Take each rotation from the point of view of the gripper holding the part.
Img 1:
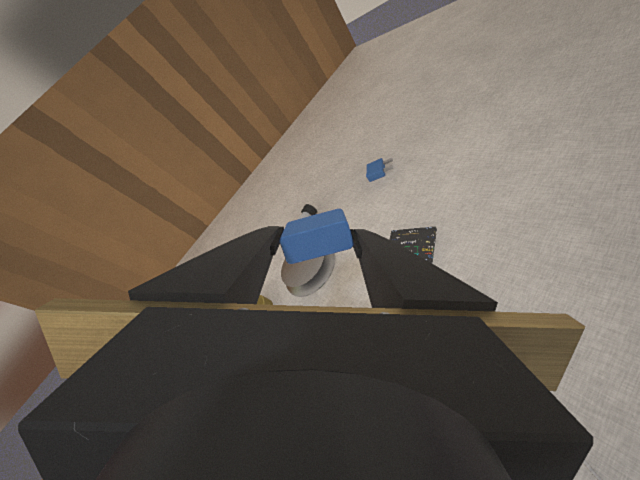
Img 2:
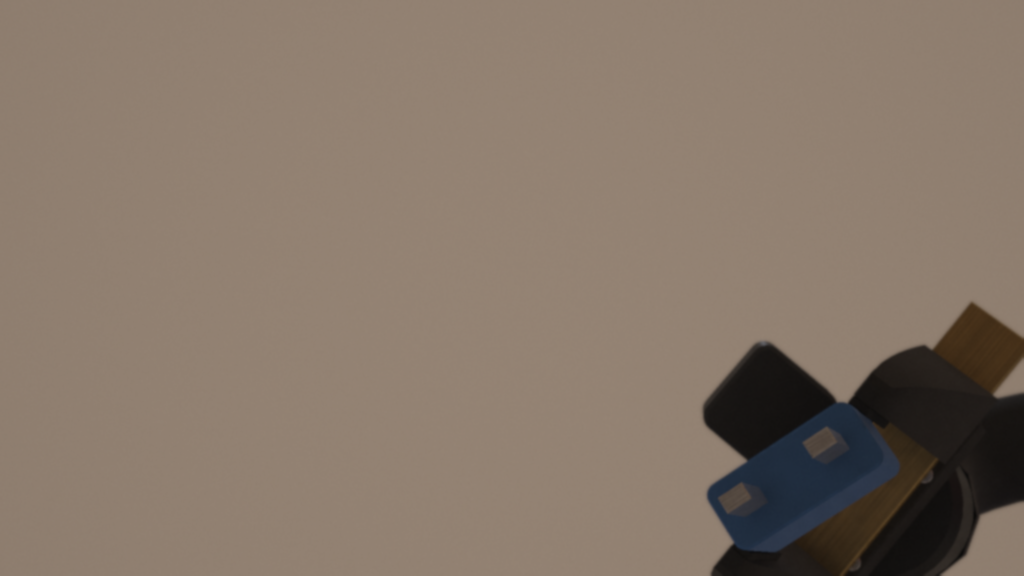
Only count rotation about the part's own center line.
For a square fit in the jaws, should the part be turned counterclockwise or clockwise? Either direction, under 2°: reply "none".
Clockwise

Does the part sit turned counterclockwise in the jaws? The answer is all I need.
Yes
